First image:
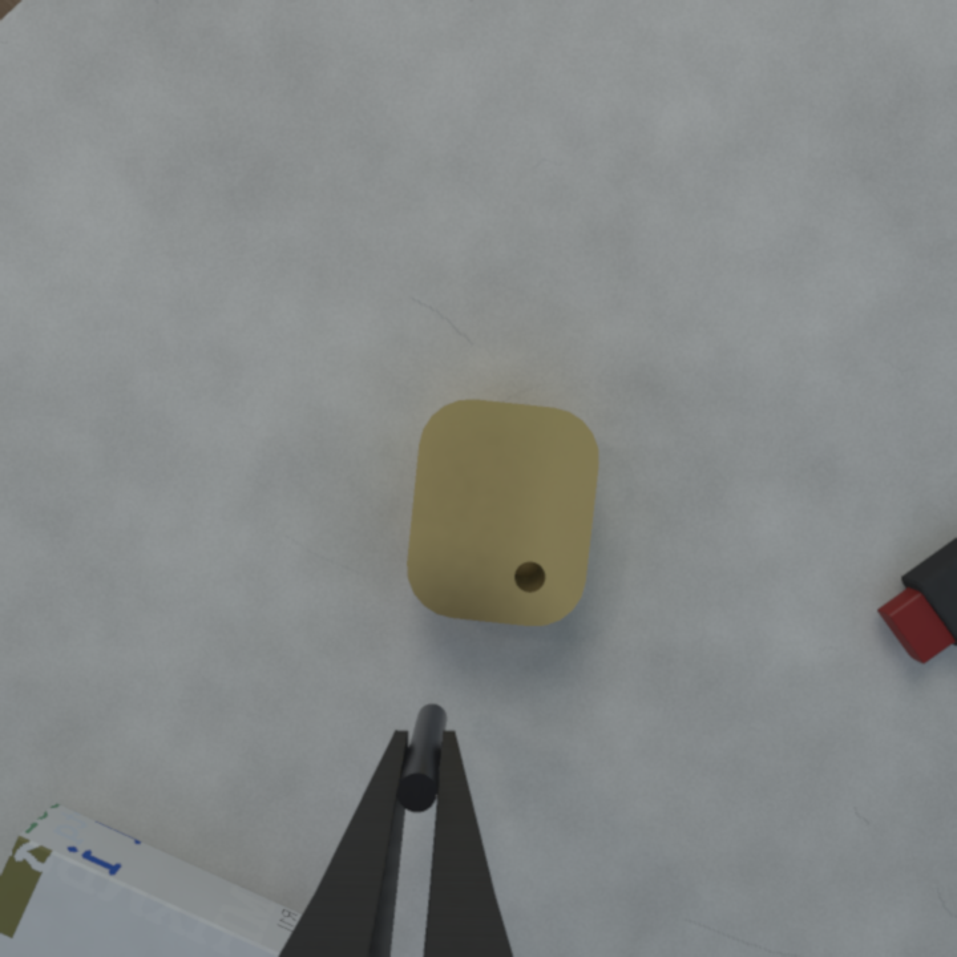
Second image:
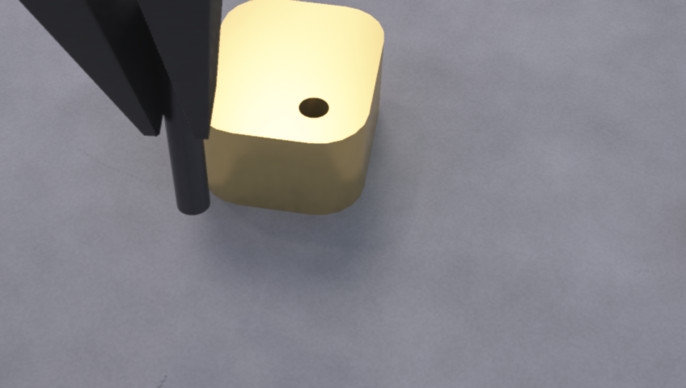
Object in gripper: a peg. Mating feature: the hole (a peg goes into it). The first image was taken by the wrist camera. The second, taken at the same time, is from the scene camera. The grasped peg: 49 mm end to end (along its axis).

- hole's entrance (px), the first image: [530, 577]
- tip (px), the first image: [432, 718]
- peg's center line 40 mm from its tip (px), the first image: [420, 775]
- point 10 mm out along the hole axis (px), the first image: [532, 584]
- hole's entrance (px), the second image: [313, 107]
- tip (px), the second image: [193, 203]
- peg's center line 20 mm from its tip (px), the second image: [184, 128]
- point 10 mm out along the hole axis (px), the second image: [313, 74]
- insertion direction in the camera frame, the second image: [-0.02, 0.66, 0.75]
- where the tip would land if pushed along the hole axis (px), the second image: [194, 208]
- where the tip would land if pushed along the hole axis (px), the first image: [432, 716]
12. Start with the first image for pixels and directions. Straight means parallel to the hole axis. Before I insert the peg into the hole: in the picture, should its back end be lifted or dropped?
Dropped
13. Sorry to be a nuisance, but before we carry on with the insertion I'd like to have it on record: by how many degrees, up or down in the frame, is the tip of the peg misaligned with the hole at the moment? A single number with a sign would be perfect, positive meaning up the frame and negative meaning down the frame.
-4.2°
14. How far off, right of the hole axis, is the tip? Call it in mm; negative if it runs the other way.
-22
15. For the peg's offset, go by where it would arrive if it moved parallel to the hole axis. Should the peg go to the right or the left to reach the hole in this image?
The right
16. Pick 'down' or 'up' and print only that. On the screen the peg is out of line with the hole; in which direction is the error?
down
